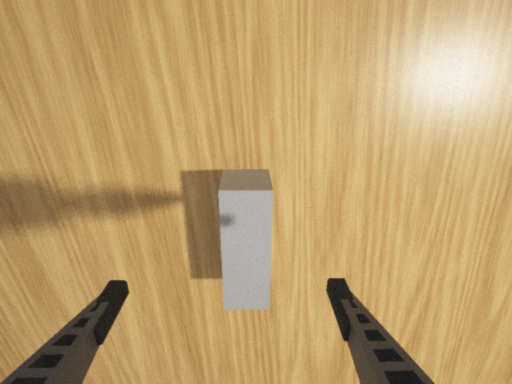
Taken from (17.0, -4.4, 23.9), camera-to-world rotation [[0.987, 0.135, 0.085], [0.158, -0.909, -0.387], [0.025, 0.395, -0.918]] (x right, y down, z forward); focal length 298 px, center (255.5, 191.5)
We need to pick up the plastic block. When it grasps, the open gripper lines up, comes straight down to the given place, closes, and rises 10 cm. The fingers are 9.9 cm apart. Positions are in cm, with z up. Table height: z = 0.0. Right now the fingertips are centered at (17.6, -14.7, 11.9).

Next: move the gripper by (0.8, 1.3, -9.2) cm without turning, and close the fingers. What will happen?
It's held firmly, and lifts cleanly.

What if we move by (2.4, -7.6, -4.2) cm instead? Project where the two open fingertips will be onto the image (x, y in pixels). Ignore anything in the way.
(183, 333) and (318, 330)

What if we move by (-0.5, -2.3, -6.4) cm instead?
(154, 250) and (290, 249)

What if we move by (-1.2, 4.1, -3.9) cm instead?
(131, 178) and (306, 178)
